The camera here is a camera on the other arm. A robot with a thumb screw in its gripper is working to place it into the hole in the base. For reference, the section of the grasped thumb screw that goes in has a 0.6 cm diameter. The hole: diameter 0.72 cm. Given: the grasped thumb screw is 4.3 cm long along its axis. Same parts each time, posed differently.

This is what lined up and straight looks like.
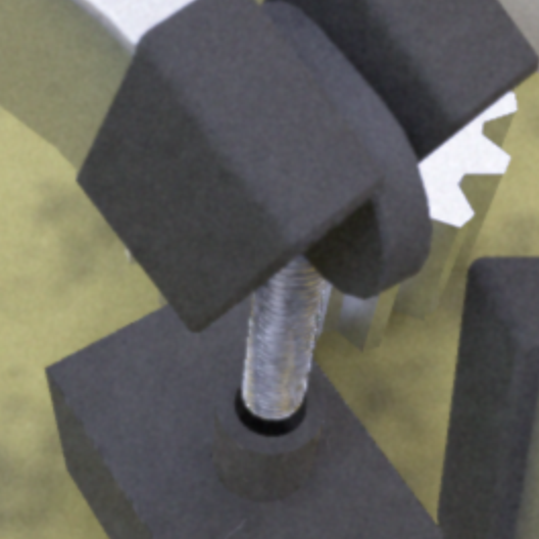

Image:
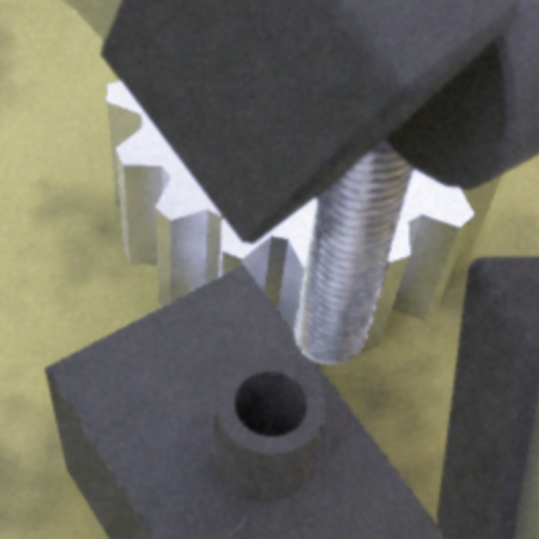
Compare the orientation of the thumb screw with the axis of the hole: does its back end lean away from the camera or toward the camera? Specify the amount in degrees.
0 degrees

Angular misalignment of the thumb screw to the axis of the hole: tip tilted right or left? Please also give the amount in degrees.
0 degrees

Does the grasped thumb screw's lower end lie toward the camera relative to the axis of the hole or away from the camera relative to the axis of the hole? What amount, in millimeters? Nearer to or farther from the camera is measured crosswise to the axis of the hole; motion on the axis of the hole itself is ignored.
Toward, 2 mm
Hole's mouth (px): (270, 403)
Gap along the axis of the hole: 19 mm

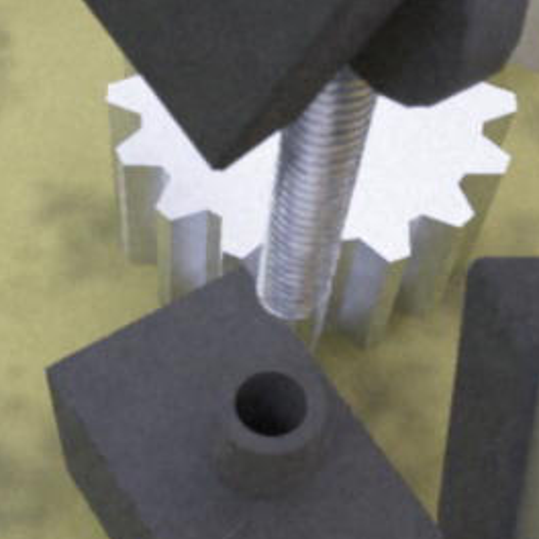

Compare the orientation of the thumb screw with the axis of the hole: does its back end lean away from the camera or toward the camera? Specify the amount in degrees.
Away, 1 degree

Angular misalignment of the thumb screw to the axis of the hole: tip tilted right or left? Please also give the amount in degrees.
Left, 1 degree

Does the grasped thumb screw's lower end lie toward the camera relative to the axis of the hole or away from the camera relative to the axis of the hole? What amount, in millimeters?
0 mm
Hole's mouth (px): (270, 403)
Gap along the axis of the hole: 21 mm
